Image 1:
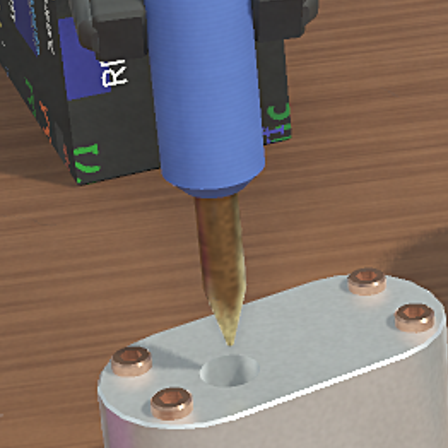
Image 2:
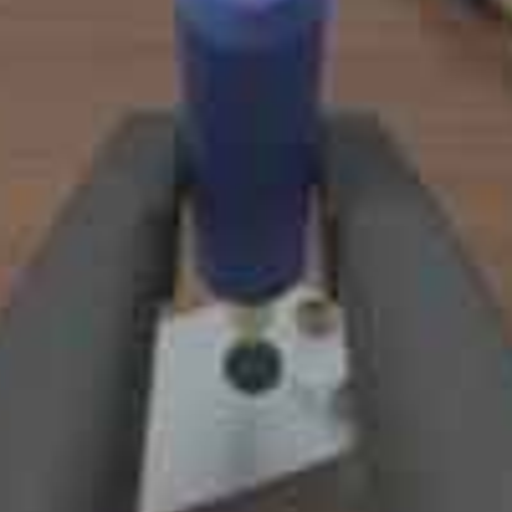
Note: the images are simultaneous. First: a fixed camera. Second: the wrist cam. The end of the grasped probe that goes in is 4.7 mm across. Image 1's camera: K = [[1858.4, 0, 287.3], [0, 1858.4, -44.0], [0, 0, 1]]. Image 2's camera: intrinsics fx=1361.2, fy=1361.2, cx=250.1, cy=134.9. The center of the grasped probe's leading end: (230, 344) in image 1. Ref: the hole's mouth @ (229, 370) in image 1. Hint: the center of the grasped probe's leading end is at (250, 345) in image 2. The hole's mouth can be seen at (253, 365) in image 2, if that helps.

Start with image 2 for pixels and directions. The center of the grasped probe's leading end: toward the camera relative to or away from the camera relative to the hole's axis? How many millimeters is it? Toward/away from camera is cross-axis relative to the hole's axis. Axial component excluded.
0.8 mm away

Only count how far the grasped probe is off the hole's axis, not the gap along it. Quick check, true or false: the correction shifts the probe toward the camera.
True
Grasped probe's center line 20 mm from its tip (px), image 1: (214, 176)
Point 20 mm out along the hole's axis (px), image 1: (213, 205)
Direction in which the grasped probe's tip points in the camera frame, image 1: [0.08, 0.95, 0.32]
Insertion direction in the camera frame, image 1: [0.08, 0.95, 0.32]
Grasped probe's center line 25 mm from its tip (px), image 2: (250, 234)
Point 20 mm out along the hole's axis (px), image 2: (253, 284)
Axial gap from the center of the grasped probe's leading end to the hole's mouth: 3.7 mm
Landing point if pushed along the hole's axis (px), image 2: (250, 359)
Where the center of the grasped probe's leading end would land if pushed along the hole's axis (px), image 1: (233, 374)
